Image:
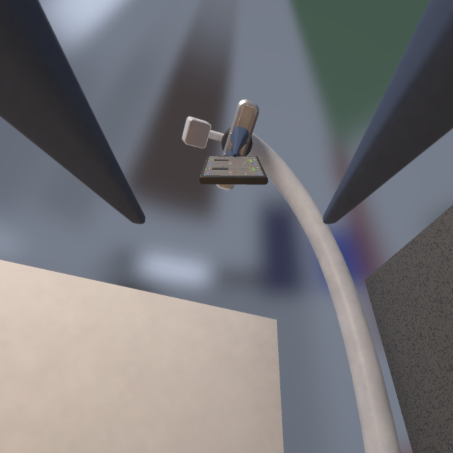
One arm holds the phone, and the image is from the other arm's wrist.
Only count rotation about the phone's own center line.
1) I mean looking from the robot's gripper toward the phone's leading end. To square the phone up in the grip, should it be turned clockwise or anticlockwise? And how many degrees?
Anticlockwise, 18°
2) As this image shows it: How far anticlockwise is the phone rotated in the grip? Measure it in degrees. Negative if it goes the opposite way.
+18
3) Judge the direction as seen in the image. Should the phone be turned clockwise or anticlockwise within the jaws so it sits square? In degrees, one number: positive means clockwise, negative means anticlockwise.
+18
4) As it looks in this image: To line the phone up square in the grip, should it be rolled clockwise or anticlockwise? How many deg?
Clockwise, 18°
